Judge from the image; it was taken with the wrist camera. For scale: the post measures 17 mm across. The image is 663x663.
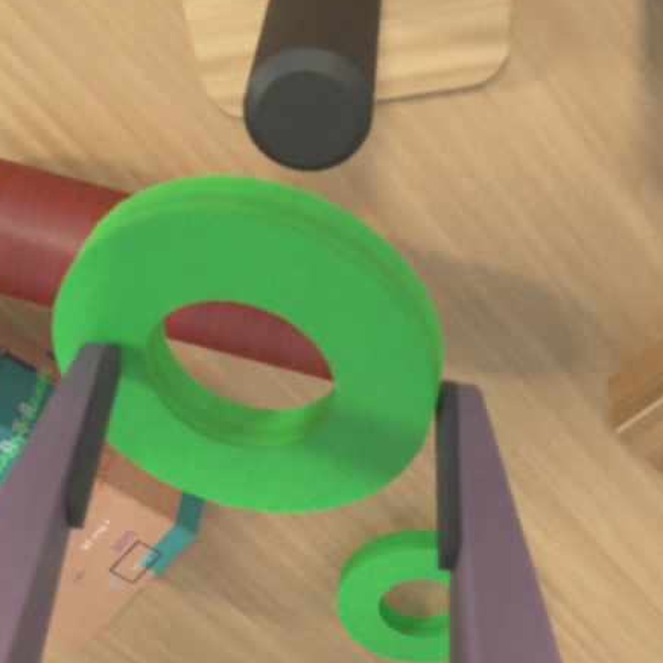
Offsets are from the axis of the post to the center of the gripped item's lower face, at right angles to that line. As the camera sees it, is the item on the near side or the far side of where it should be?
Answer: the far side
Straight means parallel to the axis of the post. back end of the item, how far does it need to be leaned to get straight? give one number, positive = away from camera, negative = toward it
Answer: -6°
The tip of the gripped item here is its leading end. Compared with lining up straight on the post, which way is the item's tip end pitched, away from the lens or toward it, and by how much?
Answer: Toward the lens, 6°
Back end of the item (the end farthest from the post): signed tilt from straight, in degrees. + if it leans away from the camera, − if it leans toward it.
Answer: 6°
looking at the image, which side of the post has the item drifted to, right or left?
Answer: left
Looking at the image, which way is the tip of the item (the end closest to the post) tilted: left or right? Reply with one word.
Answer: right
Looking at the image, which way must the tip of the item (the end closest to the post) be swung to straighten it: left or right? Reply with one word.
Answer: left
